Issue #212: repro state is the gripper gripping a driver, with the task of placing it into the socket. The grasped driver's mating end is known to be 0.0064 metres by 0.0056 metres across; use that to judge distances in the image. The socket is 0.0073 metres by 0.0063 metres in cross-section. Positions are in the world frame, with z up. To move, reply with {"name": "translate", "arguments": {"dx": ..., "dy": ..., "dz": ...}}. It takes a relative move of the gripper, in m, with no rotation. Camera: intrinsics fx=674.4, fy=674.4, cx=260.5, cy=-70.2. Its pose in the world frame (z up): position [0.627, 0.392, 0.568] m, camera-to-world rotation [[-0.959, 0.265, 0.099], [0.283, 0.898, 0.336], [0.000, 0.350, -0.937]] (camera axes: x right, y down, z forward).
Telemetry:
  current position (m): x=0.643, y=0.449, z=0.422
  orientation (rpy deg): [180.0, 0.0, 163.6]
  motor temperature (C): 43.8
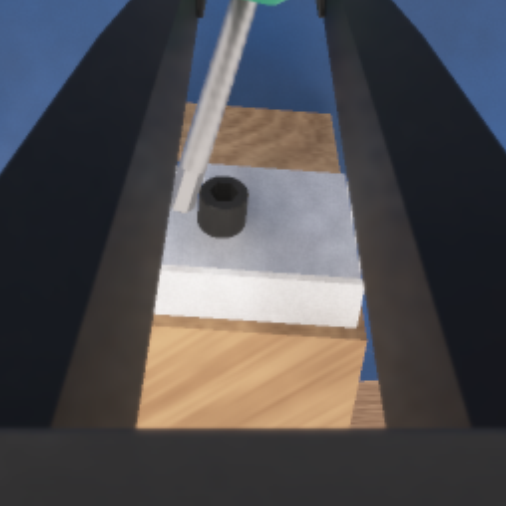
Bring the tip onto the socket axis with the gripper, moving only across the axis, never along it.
{"name": "translate", "arguments": {"dx": -0.009, "dy": 0.004, "dz": -0.011}}
